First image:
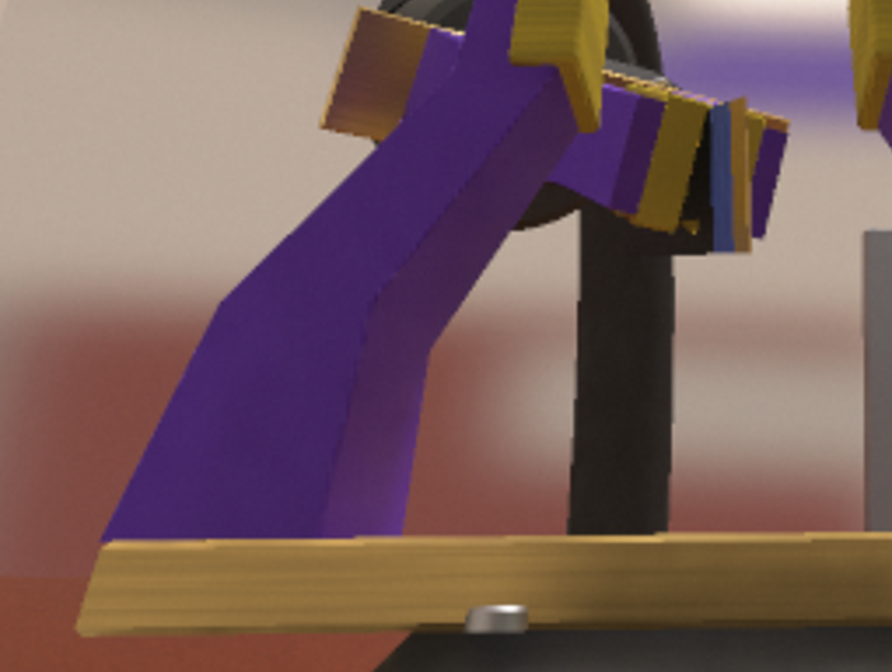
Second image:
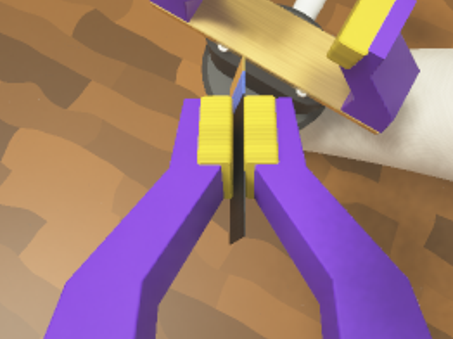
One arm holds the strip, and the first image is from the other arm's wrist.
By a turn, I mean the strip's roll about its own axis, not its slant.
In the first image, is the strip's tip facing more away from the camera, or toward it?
Toward
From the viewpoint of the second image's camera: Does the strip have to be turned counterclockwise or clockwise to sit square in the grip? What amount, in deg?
Counterclockwise, 11°
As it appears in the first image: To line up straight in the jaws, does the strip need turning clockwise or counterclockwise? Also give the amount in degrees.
Clockwise, 11°
